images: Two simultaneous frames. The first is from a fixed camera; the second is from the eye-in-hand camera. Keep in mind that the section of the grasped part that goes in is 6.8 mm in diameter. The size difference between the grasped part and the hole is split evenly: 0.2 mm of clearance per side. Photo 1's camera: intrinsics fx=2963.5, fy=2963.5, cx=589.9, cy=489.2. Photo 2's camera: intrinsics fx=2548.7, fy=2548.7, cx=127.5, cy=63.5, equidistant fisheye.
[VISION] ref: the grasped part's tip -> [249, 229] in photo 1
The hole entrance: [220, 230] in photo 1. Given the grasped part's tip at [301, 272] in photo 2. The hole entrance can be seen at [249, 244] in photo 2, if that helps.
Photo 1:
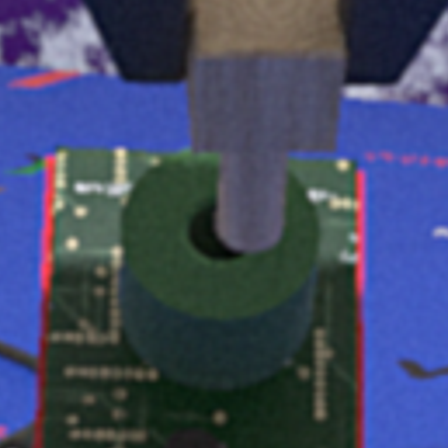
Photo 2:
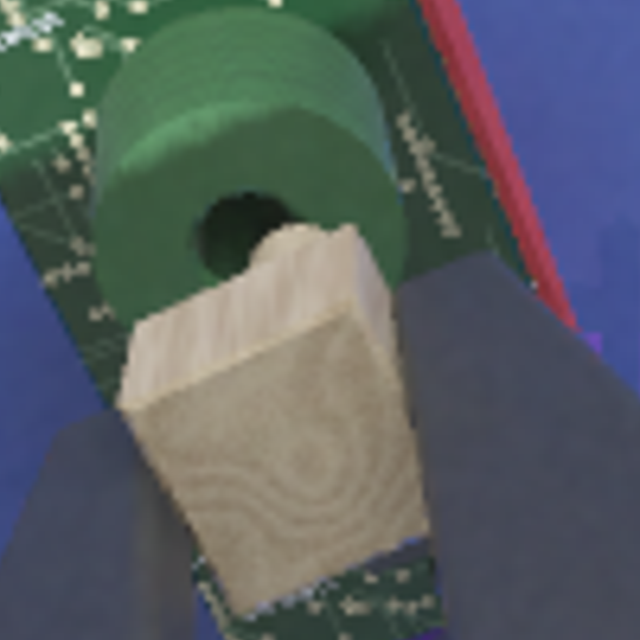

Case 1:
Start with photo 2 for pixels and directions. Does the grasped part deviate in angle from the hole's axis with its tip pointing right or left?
right

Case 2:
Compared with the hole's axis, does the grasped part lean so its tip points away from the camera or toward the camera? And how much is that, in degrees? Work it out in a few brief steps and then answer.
If it were straight, the grasped part would be seen about 28° from end-on
It's seen about 18° from end-on
Its back end leans 28 - 18 = 10° toward the camera, so its tip points away from the camera
Answer: away, 10 degrees
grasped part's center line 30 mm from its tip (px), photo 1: [263, 28]
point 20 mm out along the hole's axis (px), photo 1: [227, 132]
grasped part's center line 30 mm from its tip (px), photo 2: [295, 439]
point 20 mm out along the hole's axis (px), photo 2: [262, 395]
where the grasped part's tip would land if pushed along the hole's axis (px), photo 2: [298, 248]
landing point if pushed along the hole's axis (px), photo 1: [247, 244]

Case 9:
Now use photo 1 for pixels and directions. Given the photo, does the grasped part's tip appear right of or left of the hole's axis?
right

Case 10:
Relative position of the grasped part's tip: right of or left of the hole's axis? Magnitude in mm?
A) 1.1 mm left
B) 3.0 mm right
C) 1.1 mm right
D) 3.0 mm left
B
